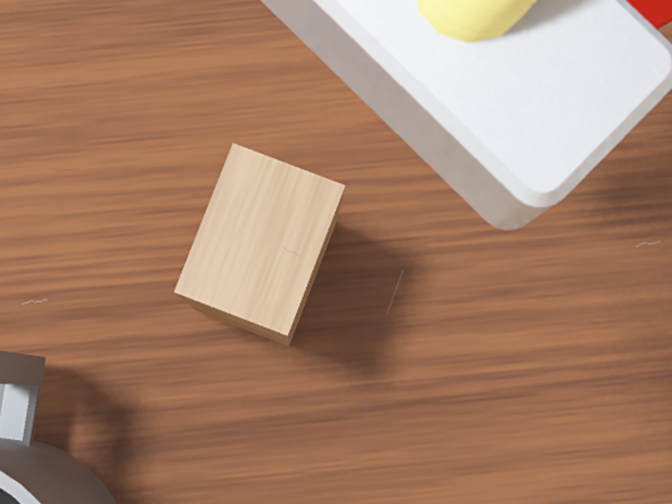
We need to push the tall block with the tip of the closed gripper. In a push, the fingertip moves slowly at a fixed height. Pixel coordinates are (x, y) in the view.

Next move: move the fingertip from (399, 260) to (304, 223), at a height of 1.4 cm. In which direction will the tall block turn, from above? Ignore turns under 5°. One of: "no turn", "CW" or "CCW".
CCW
